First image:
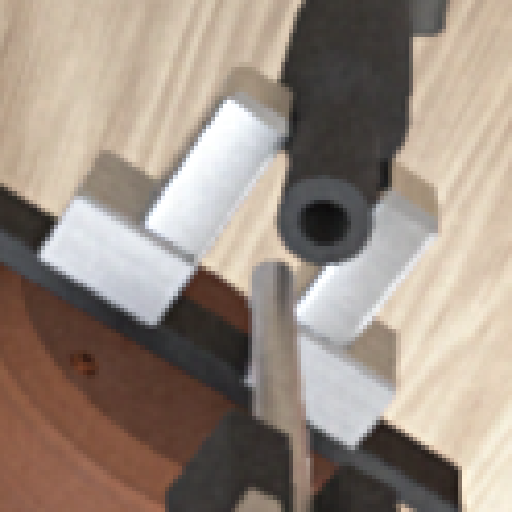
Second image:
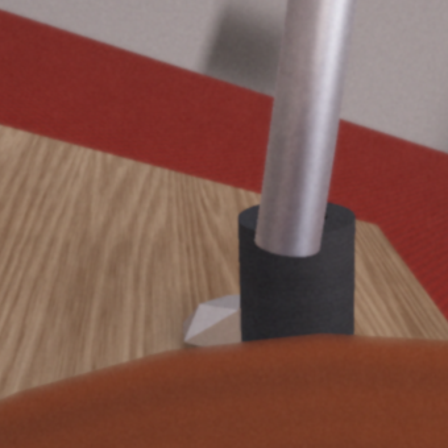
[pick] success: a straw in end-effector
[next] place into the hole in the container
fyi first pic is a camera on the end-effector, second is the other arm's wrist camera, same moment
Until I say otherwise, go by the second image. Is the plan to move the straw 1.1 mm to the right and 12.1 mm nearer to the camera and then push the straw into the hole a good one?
Not yet. That move goes the wrong way. Tilt the straw's back end 8° to the left, pivoting on its tip. Shift the straw 1.1 mm to the right and 12.1 mm further from the camera. Then push it straight in.
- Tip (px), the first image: [272, 278]
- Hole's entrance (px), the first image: [324, 222]
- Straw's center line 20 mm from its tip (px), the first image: [276, 354]
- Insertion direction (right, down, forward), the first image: [0.13, -0.60, 0.79]
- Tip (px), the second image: [287, 244]
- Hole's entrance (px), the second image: [296, 215]
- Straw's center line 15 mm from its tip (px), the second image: [307, 105]
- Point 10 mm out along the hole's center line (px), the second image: [296, 137]
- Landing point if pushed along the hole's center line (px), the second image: [287, 250]
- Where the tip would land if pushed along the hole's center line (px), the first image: [273, 276]
